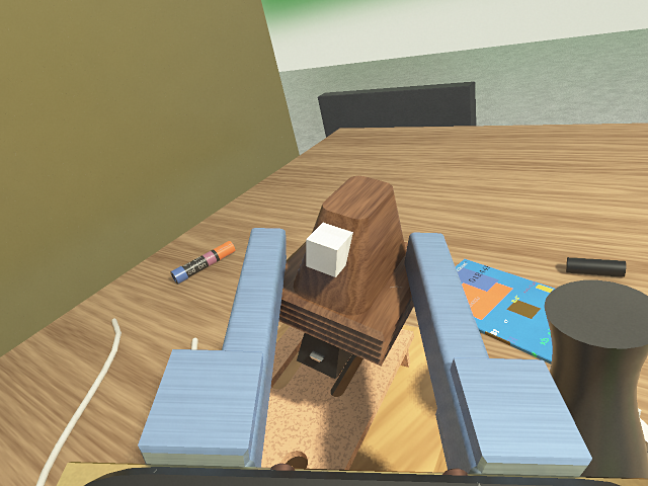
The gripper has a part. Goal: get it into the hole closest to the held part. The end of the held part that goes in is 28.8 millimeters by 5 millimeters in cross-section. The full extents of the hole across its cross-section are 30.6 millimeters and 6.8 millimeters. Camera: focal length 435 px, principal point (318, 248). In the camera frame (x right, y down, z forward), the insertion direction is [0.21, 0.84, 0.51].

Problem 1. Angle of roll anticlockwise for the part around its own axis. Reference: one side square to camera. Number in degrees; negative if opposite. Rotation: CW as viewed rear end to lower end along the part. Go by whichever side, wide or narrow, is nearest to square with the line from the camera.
-22

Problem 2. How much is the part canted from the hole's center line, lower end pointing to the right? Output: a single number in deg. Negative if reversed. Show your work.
Lower end at (344, 357)
50 mm back along its center line: (351, 277)
If it were straight, that would be at (323, 272)
The difference has a component of 26.1 px to the right
At about 2.41 px/mm, that's 26.1 / 2.41 = 10.8 mm
Its rear end leans asin(10.8 / 50) = 12° that way, so its lower end points to the left
Answer: -12

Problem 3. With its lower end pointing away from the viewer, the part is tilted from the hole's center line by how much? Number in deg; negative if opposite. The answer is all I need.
8

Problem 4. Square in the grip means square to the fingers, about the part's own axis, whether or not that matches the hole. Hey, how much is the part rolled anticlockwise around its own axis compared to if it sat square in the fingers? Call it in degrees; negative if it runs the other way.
-28

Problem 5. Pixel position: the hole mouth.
(348, 372)

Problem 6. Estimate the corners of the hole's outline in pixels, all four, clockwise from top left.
(355, 349), (367, 352), (340, 398), (328, 394)

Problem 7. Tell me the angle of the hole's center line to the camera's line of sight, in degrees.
43

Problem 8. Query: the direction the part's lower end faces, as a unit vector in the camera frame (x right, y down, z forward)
[-0.02, 0.80, 0.60]

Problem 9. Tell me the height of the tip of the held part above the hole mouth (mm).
10.5

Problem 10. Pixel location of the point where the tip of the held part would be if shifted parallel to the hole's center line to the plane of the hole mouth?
(348, 372)

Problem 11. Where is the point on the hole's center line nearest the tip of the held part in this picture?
(344, 357)
